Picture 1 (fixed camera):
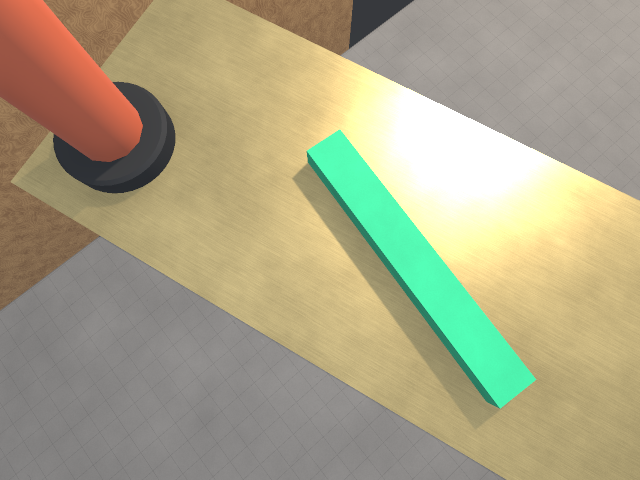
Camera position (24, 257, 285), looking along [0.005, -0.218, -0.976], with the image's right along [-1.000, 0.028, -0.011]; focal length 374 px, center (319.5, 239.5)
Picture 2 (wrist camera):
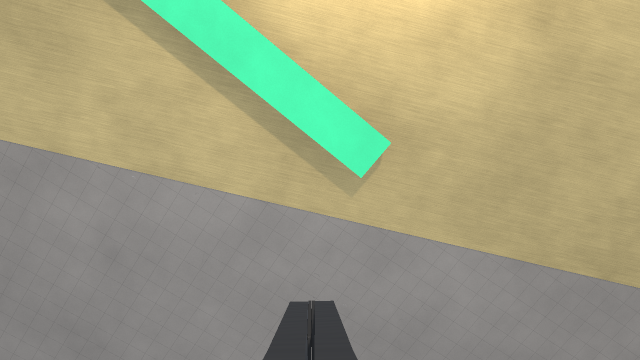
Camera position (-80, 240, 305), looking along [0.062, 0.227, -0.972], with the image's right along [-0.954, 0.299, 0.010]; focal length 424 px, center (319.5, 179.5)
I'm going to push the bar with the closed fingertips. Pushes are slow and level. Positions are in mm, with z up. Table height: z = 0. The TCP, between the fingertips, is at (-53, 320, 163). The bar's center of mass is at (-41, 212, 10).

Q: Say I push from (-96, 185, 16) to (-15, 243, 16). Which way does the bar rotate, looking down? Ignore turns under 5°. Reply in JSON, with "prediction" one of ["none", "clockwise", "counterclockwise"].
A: {"prediction": "clockwise"}
